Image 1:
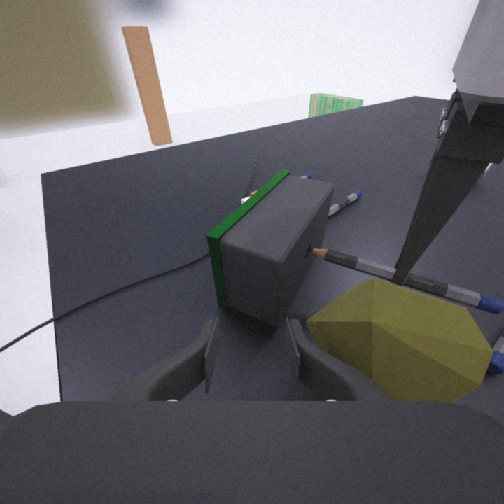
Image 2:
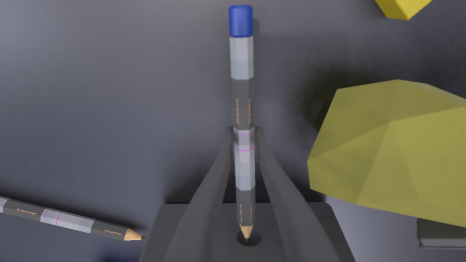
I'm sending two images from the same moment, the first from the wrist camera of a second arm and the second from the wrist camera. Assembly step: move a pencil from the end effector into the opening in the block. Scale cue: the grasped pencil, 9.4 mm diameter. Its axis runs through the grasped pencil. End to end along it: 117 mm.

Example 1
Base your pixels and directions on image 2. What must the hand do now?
Move the pencil 3 mm away from the camera. Then push it straight in.
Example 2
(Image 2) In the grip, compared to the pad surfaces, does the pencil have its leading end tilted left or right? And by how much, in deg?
2° right
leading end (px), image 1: (308, 249)
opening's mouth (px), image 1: (307, 253)
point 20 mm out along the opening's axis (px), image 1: (333, 261)
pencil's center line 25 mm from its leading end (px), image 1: (342, 259)
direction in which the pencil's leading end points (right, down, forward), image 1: [-0.88, -0.30, 0.36]
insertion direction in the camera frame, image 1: [-0.87, -0.30, 0.38]
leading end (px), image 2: (247, 241)
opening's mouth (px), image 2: (249, 237)
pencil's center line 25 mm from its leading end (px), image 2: (245, 202)
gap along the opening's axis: 0 mm
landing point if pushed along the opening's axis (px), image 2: (247, 241)
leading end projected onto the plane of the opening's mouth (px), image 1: (308, 249)
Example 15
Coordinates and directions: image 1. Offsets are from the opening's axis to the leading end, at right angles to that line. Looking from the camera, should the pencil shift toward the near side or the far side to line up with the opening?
Far side
